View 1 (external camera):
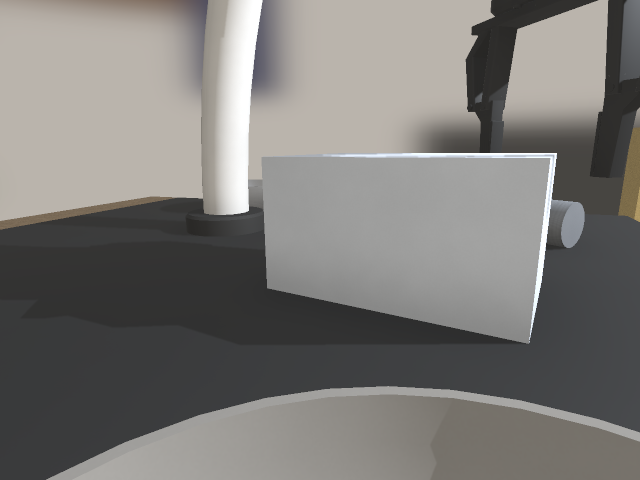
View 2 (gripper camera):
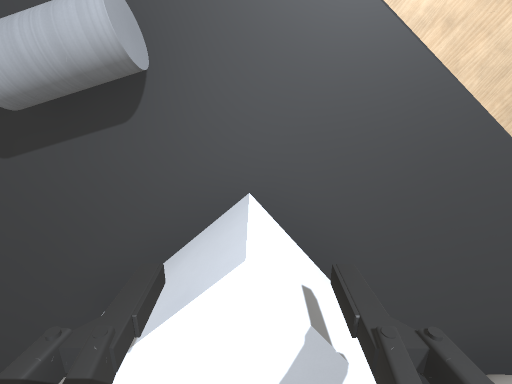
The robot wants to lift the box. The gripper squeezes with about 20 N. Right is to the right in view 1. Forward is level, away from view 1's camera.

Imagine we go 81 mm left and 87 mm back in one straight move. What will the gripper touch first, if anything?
The box
